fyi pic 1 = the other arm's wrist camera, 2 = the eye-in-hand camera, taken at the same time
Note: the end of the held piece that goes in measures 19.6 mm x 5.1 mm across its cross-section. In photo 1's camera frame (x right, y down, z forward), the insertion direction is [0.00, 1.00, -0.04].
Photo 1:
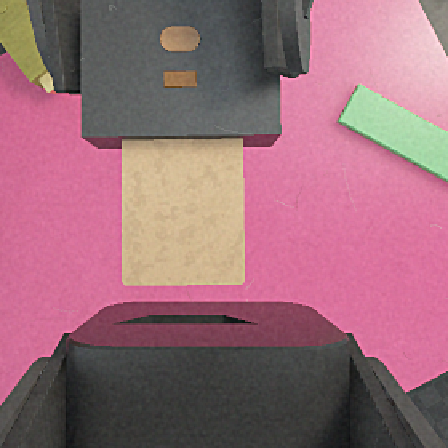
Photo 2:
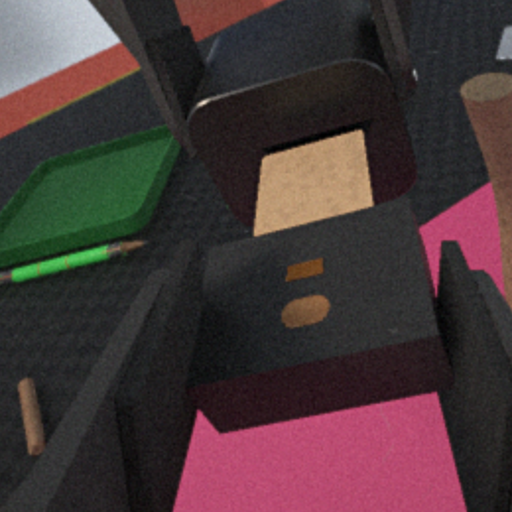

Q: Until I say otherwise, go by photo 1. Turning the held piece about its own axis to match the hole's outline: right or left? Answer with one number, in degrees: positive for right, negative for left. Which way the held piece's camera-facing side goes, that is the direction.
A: 0
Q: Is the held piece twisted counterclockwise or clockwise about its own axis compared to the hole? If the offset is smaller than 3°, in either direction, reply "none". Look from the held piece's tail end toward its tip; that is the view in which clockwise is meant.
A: none
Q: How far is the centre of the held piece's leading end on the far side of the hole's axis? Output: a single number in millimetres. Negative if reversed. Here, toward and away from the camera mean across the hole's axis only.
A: -4
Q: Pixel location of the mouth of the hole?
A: (186, 319)
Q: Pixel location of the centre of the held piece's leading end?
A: (184, 283)
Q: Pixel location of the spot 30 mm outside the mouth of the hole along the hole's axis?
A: (186, 146)
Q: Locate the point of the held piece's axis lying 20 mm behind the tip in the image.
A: (183, 162)
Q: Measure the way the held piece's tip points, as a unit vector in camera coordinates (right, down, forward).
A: [0.01, 1.00, -0.04]
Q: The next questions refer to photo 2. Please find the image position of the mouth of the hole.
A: (321, 147)
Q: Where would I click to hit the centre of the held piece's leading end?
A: (316, 153)
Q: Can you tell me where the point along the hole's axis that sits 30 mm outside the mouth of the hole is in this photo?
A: (323, 264)
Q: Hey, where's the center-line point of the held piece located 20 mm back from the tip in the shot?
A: (317, 231)
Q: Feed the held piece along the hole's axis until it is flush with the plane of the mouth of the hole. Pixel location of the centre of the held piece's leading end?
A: (316, 132)
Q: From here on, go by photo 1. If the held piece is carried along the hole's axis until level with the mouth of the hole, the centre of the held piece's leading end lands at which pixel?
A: (184, 324)
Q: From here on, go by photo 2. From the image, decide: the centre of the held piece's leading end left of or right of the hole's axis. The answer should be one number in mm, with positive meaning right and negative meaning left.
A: -1
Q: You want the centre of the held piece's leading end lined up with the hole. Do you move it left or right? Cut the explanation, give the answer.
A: Right
